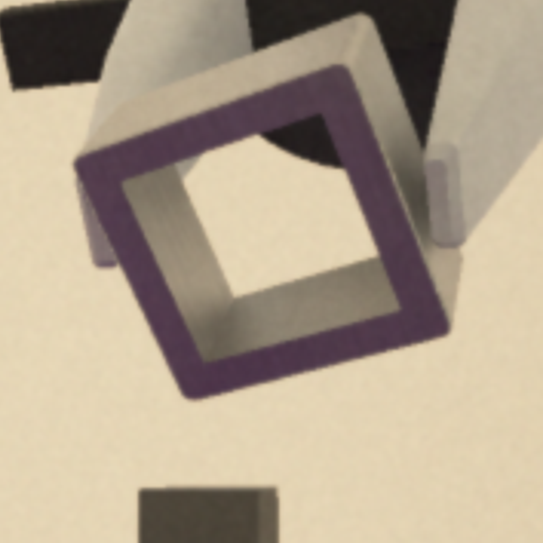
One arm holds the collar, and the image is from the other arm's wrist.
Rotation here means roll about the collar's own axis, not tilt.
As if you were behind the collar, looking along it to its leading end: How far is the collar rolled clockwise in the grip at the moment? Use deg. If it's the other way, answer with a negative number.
14
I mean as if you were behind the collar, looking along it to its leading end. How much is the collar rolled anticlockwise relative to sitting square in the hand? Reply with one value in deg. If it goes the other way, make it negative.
-14
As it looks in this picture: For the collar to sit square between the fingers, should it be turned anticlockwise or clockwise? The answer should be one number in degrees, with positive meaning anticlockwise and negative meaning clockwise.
-14
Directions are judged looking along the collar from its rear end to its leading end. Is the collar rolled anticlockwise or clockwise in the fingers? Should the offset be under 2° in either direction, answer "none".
Clockwise
